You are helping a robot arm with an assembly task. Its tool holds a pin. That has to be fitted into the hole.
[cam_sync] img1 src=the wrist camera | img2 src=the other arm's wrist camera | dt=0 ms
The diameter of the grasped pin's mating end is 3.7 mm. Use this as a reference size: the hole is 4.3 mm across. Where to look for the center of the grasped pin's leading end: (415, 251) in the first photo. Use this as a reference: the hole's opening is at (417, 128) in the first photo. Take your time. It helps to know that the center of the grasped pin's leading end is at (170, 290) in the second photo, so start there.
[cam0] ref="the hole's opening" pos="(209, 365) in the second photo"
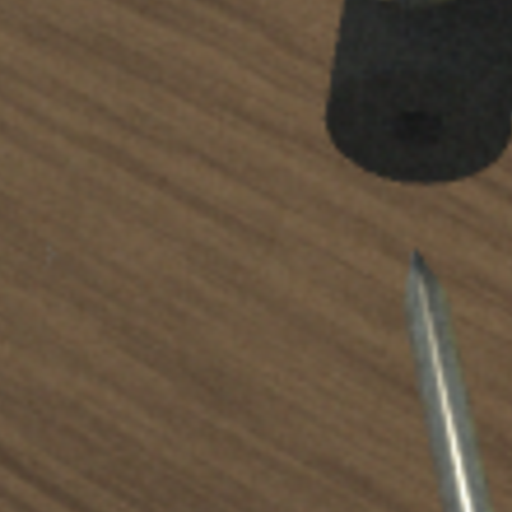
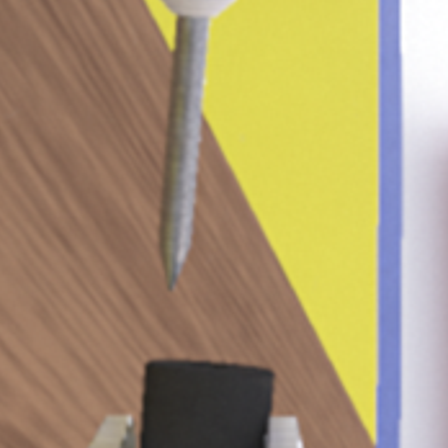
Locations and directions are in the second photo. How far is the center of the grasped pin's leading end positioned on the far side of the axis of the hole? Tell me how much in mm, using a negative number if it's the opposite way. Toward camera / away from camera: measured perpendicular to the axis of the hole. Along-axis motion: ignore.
2
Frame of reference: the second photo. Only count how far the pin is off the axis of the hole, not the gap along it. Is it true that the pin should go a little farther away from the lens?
No
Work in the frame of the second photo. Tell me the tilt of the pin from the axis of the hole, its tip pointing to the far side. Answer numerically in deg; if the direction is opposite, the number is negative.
15
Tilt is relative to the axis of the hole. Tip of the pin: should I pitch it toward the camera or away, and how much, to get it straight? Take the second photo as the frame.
Toward, 15°
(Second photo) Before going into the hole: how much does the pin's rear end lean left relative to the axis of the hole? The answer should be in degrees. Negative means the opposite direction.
0
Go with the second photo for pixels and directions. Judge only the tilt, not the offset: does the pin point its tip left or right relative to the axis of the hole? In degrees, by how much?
0 deg
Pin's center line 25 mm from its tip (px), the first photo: (465, 499)
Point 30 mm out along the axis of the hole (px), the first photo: (378, 449)
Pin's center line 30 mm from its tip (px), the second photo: (192, 26)
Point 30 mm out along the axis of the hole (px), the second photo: (230, 100)
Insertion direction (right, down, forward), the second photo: [-0.08, 1.00, -0.02]
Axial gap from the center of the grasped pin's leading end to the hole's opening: 8 mm
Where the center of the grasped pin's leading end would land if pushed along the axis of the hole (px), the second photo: (165, 361)
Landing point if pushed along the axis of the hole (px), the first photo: (424, 172)
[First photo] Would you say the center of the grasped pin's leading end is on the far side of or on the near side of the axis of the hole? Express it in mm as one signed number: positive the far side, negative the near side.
5
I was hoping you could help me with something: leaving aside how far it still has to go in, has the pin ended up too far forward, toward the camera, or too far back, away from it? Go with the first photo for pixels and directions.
back
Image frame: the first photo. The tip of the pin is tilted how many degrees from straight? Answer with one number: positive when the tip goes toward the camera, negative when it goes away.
-8°
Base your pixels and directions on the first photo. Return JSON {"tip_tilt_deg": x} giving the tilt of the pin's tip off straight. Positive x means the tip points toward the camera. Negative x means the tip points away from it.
{"tip_tilt_deg": -8}
